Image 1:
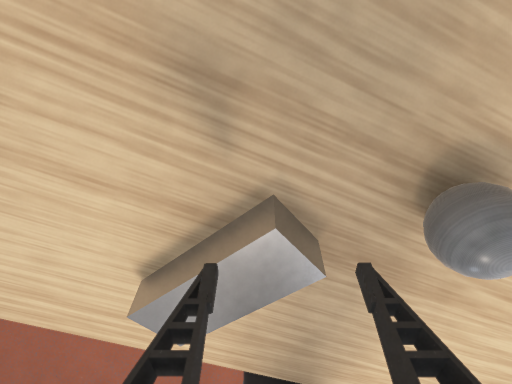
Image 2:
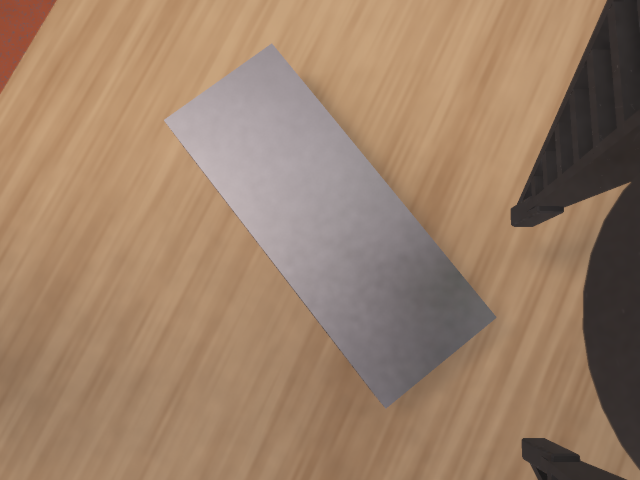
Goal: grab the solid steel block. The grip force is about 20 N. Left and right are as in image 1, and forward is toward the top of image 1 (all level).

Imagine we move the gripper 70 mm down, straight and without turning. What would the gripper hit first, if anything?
The table

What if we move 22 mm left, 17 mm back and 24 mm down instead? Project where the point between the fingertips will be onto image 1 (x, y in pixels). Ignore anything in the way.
(242, 253)

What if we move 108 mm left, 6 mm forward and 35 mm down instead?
(80, 207)

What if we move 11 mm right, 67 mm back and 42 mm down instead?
(291, 285)

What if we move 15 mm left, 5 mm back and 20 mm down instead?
(254, 243)

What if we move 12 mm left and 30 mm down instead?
(260, 223)

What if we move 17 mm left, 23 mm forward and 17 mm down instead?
(248, 203)

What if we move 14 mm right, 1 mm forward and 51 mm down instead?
(304, 198)
